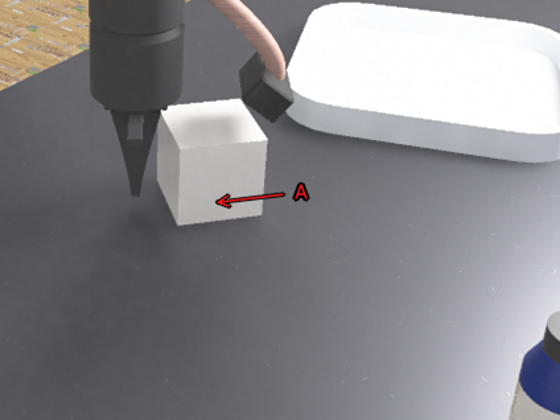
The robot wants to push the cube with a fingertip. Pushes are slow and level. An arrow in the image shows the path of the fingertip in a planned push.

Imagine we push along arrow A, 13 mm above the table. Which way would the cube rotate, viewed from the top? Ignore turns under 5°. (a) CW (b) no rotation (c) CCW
a
